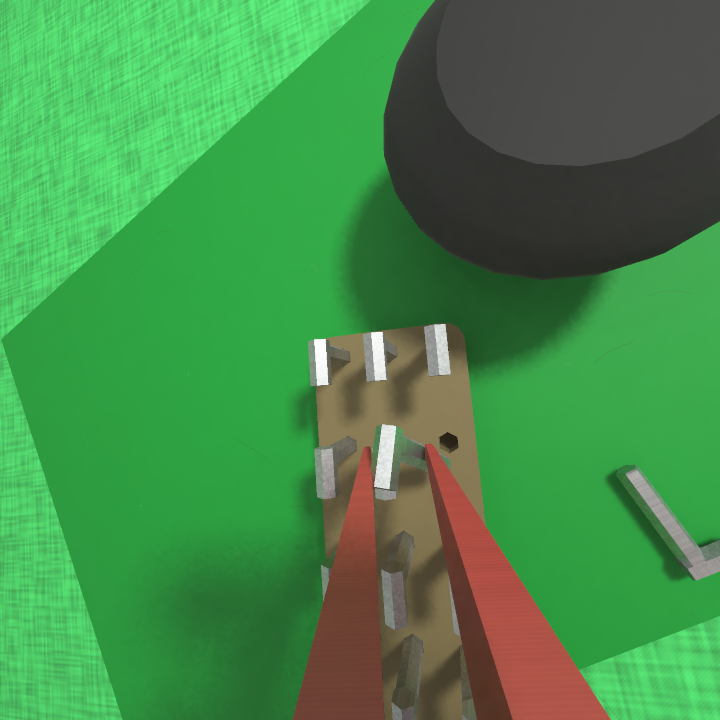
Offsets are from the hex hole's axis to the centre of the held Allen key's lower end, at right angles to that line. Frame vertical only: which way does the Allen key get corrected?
Toward the top
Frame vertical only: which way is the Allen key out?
Toward the bottom
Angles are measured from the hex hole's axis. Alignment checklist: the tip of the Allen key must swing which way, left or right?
left
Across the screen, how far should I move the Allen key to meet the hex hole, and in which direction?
2.4 mm to the right
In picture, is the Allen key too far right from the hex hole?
No
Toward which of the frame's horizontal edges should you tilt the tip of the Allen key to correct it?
Toward the top edge
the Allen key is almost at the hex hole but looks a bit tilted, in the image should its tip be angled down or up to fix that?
its tip should be angled up.
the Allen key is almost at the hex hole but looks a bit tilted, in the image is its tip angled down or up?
its tip is angled down.
